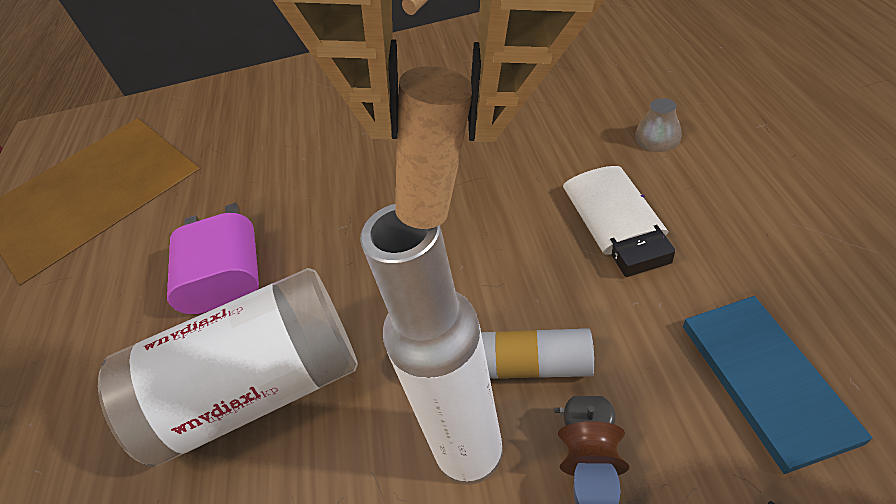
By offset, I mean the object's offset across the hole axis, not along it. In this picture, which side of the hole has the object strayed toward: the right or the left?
It has strayed toward the right.

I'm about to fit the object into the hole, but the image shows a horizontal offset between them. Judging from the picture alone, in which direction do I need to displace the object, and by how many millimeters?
Left, 5.6 mm.

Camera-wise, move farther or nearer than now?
Nearer

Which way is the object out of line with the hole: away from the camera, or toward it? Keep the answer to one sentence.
It is out of line away from the camera.

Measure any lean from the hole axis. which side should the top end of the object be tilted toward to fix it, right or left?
left

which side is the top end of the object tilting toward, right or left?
right

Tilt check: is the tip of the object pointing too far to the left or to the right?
left
